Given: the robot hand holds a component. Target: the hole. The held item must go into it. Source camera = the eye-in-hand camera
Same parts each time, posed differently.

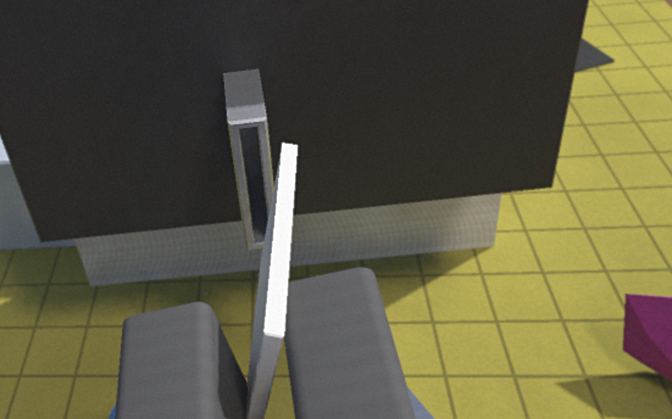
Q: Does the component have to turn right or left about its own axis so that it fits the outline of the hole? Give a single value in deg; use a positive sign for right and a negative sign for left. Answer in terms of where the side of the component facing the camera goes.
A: -12

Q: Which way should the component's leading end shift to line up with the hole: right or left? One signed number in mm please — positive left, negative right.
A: 3.1

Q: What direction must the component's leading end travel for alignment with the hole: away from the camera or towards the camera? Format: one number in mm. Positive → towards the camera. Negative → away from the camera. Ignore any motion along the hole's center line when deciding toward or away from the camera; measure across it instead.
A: -2.1
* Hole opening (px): (255, 189)

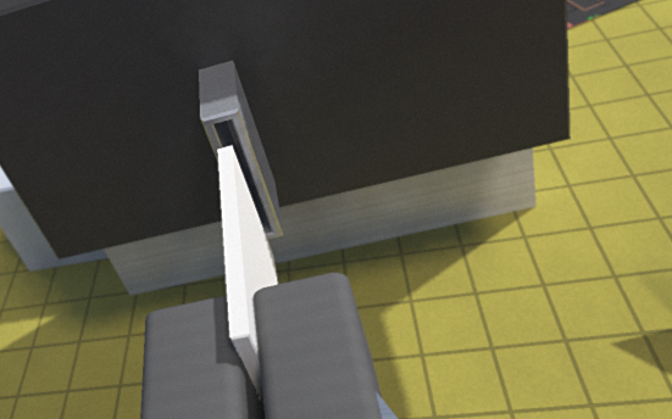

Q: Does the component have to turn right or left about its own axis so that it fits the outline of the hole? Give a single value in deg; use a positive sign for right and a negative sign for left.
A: 0

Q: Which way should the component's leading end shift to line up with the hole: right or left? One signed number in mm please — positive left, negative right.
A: 0.0

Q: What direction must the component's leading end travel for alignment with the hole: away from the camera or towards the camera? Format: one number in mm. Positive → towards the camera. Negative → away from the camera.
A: 0.0
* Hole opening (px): (244, 182)

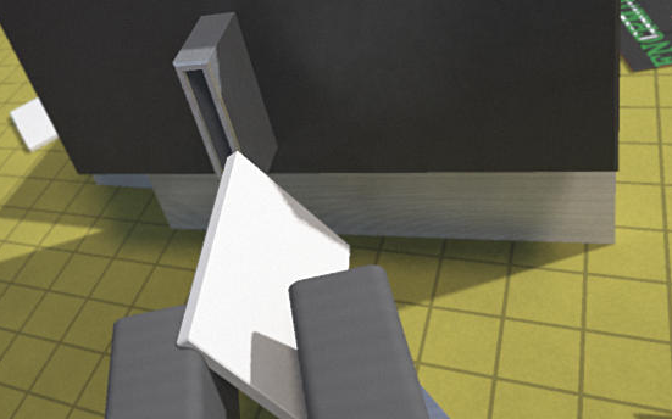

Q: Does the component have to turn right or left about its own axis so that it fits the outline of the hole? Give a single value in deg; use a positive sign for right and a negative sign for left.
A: 30

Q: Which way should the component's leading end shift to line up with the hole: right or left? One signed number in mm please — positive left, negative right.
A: 13.8

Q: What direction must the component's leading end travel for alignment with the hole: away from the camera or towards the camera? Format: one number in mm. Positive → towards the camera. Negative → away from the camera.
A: 2.3
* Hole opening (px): (217, 136)

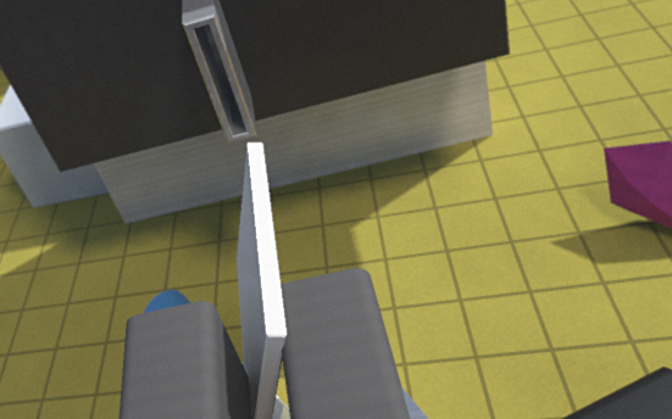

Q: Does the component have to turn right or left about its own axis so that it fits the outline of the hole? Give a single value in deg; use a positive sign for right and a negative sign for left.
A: -19

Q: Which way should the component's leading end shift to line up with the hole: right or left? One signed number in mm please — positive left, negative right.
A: 2.5

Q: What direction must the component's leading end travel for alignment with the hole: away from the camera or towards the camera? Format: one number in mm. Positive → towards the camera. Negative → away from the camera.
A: 3.4
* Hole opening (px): (221, 83)

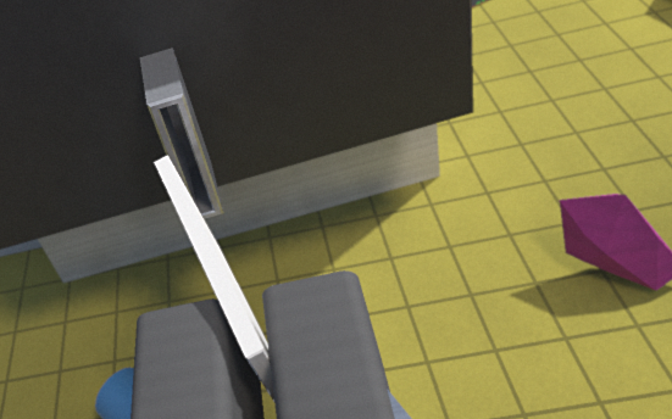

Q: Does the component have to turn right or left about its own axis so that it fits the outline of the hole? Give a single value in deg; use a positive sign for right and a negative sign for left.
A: 6

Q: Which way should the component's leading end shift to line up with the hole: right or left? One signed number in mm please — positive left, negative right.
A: -1.3

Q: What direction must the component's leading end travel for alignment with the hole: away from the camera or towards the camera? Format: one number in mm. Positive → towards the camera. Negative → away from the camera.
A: -2.3
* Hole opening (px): (188, 164)

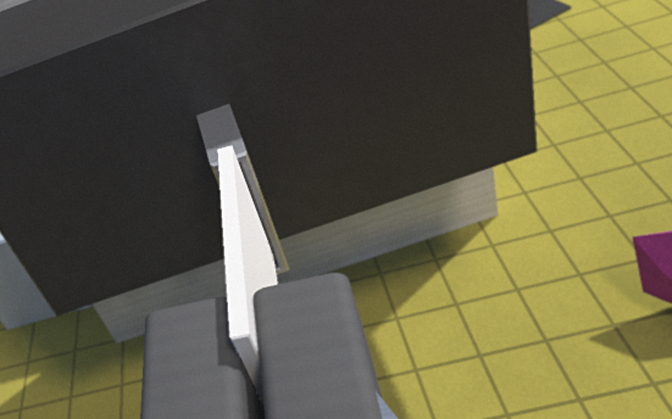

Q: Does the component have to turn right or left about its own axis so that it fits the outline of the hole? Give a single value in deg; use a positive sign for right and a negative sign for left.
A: 0

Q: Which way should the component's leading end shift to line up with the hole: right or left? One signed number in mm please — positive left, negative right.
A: 0.0

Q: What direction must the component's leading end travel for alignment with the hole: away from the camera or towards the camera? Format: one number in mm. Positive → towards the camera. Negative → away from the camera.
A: -7.2
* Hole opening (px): (252, 221)

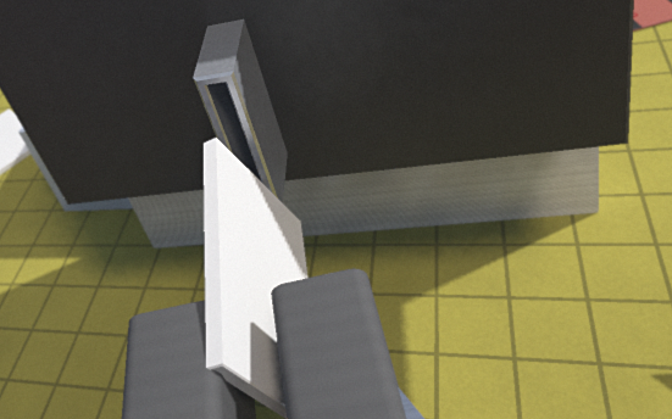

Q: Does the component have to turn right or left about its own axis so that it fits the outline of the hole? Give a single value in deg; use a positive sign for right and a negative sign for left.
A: 16

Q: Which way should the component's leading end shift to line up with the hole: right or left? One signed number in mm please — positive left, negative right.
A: 2.9

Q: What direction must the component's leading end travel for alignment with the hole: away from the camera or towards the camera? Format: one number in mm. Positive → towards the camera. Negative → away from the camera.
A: 3.3
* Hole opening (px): (240, 150)

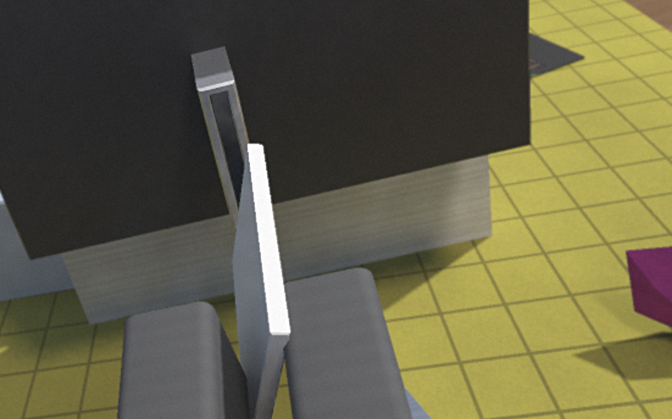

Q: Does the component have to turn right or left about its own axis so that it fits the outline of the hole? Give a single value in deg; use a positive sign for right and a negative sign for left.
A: -16

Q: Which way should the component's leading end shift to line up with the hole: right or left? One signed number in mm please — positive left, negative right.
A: 0.2

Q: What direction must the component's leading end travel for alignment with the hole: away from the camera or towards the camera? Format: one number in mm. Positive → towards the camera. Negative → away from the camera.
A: 2.8
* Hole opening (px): (234, 160)
